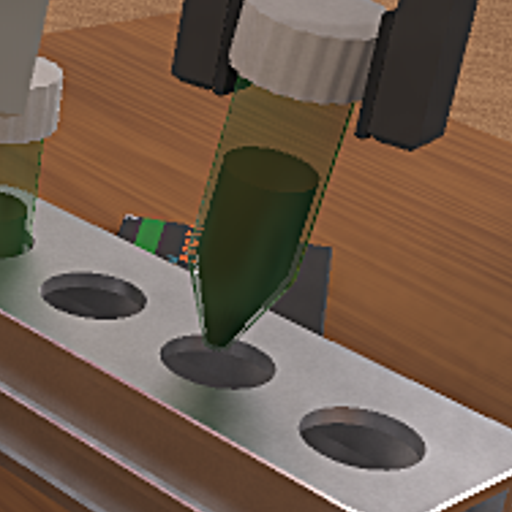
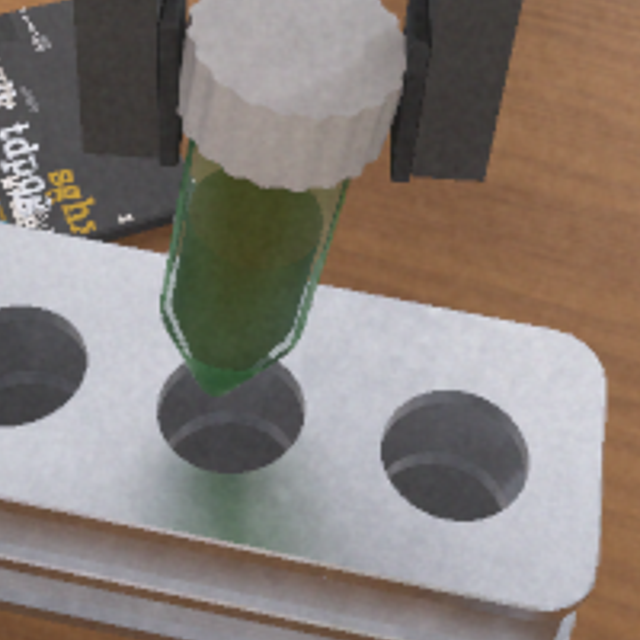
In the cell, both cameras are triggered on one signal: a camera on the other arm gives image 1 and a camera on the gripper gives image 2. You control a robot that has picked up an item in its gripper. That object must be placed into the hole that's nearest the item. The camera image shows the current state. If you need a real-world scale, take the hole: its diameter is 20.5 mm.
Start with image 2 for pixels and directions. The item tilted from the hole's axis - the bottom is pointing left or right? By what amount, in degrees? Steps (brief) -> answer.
Bottom at [215, 381]
50 mm back along its center line: [276, 136]
If it were straight, that would be at [222, 123]
The difference has a component of 54.0 px right
At about 8.84 px/mm, that's 54.0 / 8.84 = 6.1 mm
Its rear end leans asin(6.1 / 50) = 7° that way, so its bottom points left
So: Left, 7°
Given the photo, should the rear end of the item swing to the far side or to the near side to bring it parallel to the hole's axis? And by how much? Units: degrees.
Far side, 2°
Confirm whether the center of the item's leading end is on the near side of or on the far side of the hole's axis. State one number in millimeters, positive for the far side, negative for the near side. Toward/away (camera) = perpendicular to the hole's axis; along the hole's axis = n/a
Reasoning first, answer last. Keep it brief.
Image 2: bottom at [215, 381], hole at [231, 407]
Image 1: bottom at [216, 344], hole at [217, 361]
Let g be the gap along the axis, d the offset away from image 2's camera, and s the offset to the right in image 2
s ≈ -2.3 mm
In image 2 it looks 3.5 mm out along the axis: 0.56 g + 0.83 d + 0.01 s = 3.5
In image 1 it looks 3.1 mm out along the axis: 0.89 g + 0.42 d - 0.19 s = 3.1
Solving: g = 1.5 mm, d = 3.3 mm
So: 3.3
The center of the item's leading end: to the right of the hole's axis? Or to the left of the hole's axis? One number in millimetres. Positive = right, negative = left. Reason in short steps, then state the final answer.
Bottom at [215, 381], hole at [231, 407]
Gap along the axis ≈ 1.4 mm
Pushed straight in, it lands at [215, 387]
Its miss has a component of 17.0 px left
Scale that way ≈ 7.24 px/mm
Offset = 17.0 / 7.24 = 2.3 mm
So: -2.3
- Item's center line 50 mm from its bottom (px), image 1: [294, 95]
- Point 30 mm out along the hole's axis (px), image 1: [246, 209]
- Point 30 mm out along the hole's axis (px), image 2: [237, 268]
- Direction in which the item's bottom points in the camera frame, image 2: [-0.21, 0.70, 0.68]
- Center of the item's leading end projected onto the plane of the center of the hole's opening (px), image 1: [215, 350]
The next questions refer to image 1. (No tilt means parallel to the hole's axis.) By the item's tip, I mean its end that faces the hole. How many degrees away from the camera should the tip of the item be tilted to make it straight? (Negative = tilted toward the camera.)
-4°
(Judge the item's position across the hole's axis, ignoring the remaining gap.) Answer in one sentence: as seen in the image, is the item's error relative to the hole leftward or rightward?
Its error is leftward.
